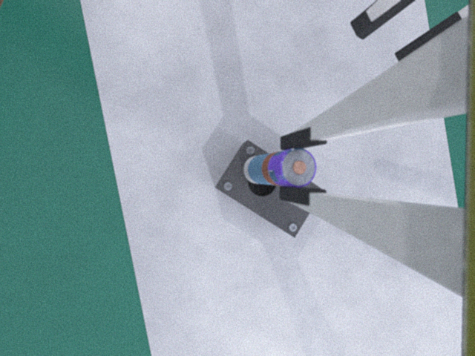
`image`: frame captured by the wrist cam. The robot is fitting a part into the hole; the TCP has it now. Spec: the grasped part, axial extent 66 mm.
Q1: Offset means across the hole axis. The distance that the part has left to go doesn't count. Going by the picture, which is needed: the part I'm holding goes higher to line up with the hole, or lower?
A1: lower
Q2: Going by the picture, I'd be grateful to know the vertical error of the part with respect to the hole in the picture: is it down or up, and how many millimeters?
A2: Up, 8.2 mm
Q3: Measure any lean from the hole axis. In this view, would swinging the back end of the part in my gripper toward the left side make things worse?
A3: No
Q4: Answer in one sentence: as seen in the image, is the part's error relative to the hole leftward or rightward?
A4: Its error is leftward.
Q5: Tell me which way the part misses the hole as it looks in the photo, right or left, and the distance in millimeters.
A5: Left, 4.5 millimeters
